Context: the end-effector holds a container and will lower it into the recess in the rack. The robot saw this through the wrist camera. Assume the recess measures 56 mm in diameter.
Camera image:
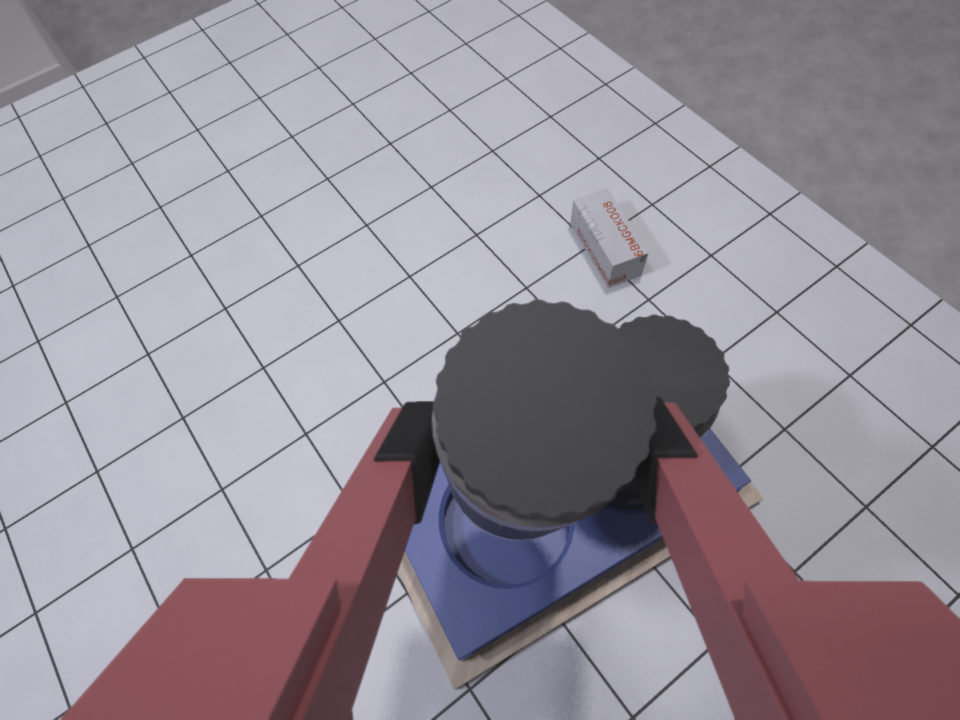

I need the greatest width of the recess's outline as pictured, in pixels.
128

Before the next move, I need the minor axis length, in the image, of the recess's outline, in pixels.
126

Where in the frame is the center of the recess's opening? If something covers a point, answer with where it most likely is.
x=506, y=517

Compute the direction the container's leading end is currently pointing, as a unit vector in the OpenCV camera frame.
[0.00, 0.31, 0.95]

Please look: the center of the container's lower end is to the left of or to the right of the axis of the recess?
Right

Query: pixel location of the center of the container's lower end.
x=516, y=470

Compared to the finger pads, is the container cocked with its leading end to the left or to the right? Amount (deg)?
5° left

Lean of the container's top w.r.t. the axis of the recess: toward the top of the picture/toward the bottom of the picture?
Down

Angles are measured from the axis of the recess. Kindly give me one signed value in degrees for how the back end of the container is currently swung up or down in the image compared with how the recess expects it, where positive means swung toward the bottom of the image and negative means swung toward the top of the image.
+9°

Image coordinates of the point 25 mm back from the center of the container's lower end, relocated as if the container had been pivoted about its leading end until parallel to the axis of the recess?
x=516, y=446

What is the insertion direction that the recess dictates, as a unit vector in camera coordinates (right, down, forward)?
[0.06, 0.45, 0.89]

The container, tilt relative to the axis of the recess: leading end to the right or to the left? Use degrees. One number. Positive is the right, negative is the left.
-3
